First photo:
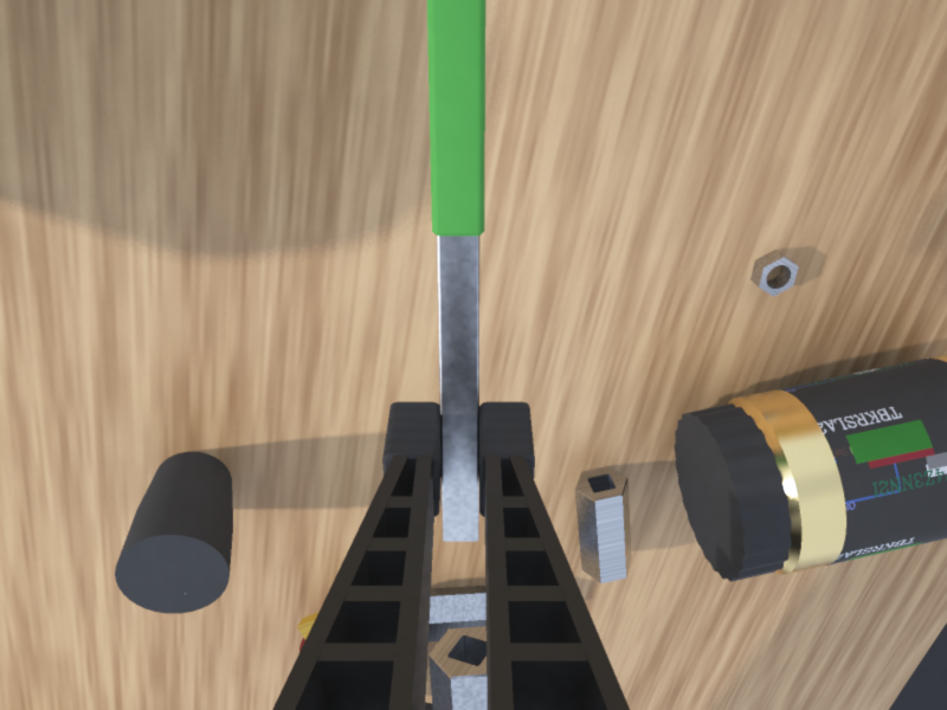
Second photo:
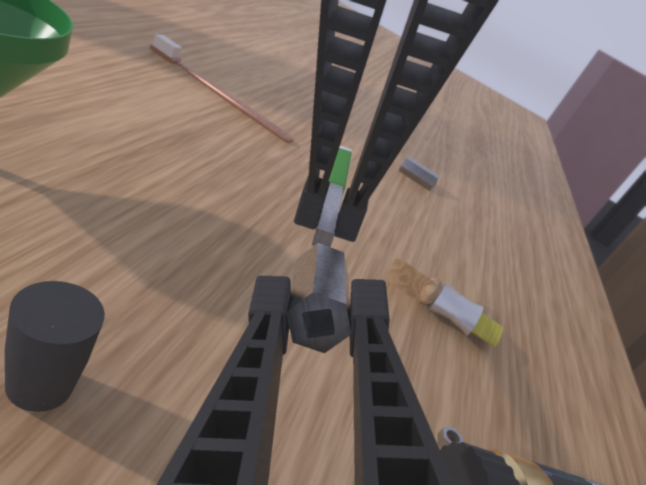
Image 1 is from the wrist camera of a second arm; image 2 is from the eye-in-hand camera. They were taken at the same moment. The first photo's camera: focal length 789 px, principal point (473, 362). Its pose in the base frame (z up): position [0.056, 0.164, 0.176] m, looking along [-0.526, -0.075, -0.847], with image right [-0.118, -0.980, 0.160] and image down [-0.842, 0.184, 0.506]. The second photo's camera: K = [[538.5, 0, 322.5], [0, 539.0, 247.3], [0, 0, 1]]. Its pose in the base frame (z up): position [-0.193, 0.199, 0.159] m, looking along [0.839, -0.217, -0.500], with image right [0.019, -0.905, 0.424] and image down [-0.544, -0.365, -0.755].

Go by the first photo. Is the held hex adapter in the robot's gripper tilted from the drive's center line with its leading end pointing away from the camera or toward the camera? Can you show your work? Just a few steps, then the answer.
Leading end at (470, 650)
10 mm back along its center line: (473, 692)
If it were straight, that would be at (470, 690)
The difference has a component of 2.9 px toward the camera
At about 4.08 px/mm, that's 2.9 / 4.08 = 0.7 mm
Its back end leans asin(0.7 / 10) = 4° that way, so its leading end points away from the camera
So: away
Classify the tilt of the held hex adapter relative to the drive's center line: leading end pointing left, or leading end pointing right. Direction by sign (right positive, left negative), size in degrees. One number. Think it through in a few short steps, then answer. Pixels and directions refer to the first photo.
Leading end at (470, 650)
10 mm back along its center line: (473, 692)
If it were straight, that would be at (470, 690)
The difference has a component of 2.4 px right
At about 5.2 px/mm, that's 2.4 / 5.2 = 0.5 mm
Its back end leans asin(0.5 / 10) = 3° that way, so its leading end points left
So: -3
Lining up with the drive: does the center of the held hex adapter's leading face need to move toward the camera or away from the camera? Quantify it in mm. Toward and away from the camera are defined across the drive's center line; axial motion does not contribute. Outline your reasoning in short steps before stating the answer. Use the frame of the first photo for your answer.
The first photo: leading end at (470, 650), drive at (460, 530)
The second photo: leading end at (322, 268), drive at (322, 239)
Let g be the gap along the axis, d the offset away from the first photo's camera, and s the offset to the right in the first photo
s ≈ 1.7 mm
In the first photo it looks 22.0 mm out along the axis: 0.81 g - 0.58 d = 22.0
In the second photo it looks 8.0 mm out along the axis: 0.39 g + 0.92 d + 0.08 s = 8.0
Solving: g = 25.5 mm, d = -2.3 mm
So: away, 2.3 mm
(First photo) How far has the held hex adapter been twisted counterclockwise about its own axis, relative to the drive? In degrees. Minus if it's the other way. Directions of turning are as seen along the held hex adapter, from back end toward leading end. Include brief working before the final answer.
Across its leading end, its midline runs from (438, 640) to (503, 660)
Matched to the drive, that would run from (434, 651) to (507, 648)
So it's rolled about 27° counterclockwise
So: +27
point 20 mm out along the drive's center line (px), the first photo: (461, 618)
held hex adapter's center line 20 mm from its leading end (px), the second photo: (320, 298)
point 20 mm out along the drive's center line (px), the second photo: (316, 265)
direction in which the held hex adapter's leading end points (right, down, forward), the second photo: [0.03, -0.34, 0.94]
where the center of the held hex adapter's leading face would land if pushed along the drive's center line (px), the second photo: (329, 235)
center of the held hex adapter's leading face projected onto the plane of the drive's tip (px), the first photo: (470, 537)
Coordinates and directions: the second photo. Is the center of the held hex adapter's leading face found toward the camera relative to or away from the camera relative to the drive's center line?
toward
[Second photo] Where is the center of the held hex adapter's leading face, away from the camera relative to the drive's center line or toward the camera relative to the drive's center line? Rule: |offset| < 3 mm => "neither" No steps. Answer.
neither
